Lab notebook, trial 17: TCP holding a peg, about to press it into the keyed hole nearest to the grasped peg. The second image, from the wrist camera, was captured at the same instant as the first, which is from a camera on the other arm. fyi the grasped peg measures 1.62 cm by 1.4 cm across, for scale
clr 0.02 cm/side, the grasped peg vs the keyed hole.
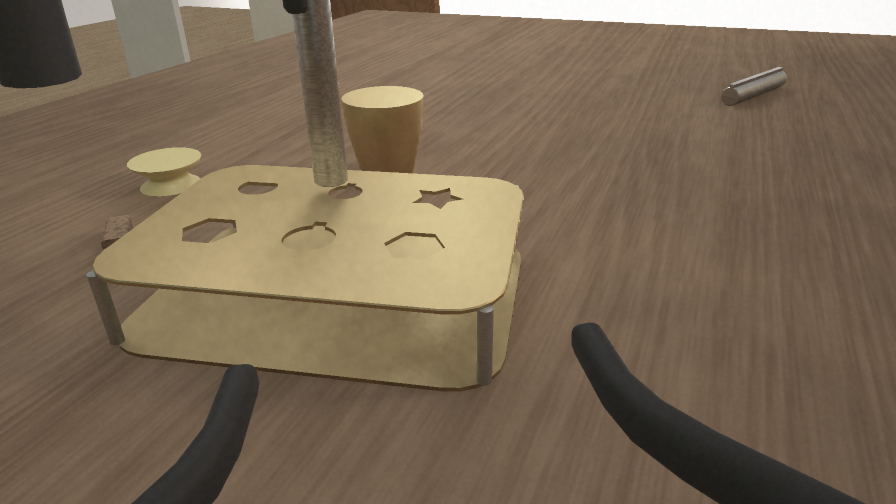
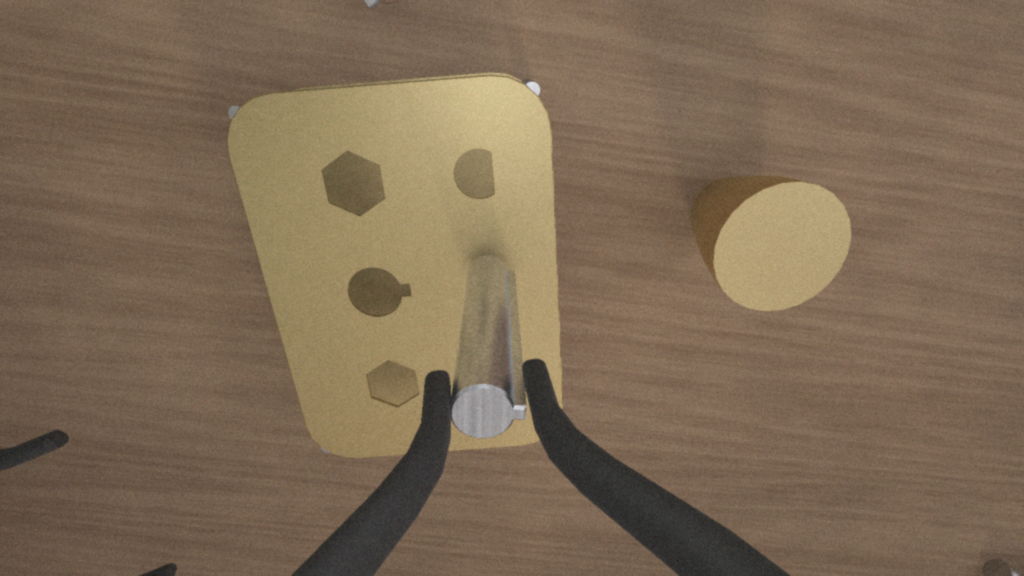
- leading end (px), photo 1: [331, 181]
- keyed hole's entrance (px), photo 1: [345, 192]
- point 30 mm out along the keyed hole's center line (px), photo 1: [338, 122]
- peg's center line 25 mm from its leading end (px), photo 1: [324, 122]
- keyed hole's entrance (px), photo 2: [489, 283]
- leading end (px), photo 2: [488, 273]
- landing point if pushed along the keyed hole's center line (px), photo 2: [488, 268]
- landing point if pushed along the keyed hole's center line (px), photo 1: [332, 191]
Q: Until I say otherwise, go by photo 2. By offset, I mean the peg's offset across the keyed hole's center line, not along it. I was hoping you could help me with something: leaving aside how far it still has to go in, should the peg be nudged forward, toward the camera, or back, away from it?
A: back
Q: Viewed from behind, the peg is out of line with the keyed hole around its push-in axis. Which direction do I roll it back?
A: Counterclockwise
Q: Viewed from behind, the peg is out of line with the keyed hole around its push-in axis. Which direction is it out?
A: Clockwise
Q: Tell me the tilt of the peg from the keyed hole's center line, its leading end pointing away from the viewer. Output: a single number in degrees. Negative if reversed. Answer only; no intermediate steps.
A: 0
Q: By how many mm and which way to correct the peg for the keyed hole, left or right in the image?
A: 0.8 mm right
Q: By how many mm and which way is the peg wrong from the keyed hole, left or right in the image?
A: 0.8 mm left
